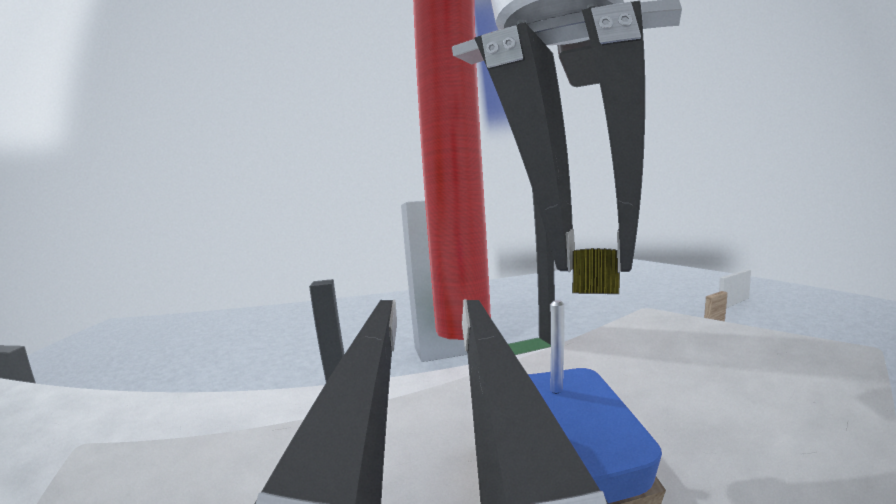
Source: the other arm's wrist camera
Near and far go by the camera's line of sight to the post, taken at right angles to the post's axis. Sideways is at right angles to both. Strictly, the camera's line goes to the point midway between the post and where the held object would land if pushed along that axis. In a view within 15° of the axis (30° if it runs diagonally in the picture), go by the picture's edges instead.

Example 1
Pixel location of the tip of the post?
x=557, y=301
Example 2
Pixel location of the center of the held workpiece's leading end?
x=595, y=293
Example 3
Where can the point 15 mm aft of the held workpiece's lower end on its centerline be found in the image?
x=596, y=262
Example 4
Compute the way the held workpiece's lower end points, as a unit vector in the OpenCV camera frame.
[-0.05, 0.99, -0.09]
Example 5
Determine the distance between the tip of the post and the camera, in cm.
17.3 cm
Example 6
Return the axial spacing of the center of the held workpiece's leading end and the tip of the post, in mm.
4
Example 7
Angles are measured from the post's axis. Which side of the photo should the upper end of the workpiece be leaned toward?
The left.
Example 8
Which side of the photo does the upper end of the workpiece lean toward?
The right.
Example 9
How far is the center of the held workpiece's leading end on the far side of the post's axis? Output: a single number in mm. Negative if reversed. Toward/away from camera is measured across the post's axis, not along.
-3
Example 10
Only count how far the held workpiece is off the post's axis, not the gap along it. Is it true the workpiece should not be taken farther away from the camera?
No
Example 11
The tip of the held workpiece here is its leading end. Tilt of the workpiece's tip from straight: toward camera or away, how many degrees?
Toward, 14°
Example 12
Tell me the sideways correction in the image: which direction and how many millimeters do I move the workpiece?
Left, 19 mm
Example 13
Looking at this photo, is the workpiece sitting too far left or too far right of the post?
It's sitting too far right.
